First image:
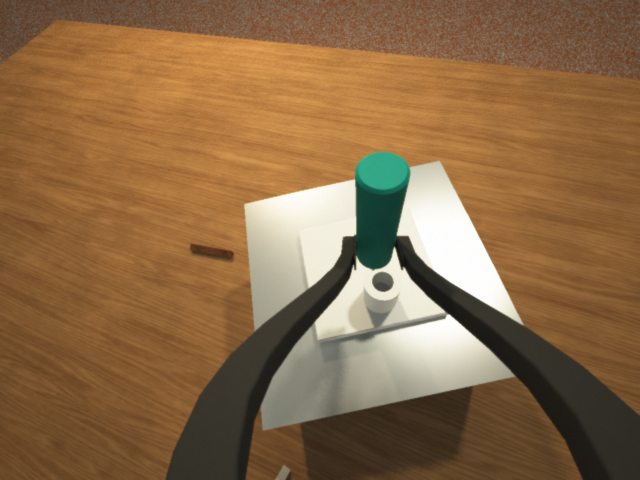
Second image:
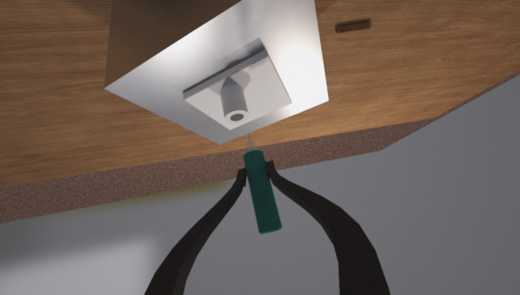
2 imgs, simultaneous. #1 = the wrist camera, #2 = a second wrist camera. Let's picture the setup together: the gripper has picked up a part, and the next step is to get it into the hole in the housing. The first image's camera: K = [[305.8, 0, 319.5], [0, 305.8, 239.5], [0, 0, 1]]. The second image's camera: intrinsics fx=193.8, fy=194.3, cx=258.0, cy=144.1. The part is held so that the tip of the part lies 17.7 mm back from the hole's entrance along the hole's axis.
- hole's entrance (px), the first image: [382, 281]
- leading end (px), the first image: [372, 268]
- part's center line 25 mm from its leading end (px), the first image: [374, 246]
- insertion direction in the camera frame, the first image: [0.11, 0.47, 0.88]
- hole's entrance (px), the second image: [237, 117]
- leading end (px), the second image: [248, 133]
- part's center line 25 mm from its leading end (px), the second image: [254, 162]
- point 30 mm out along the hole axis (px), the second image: [243, 149]
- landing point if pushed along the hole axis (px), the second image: [244, 115]
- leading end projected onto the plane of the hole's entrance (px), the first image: [371, 281]

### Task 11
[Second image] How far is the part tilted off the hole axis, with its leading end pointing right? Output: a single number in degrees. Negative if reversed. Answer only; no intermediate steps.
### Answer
0

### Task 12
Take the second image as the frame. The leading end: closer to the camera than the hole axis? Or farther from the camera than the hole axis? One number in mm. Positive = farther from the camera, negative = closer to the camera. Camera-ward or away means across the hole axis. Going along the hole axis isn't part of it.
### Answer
-0.6

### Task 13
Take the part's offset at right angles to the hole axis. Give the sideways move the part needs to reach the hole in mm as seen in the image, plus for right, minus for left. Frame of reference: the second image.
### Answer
-6.3 mm

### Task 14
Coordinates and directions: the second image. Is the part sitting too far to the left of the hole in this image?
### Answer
No
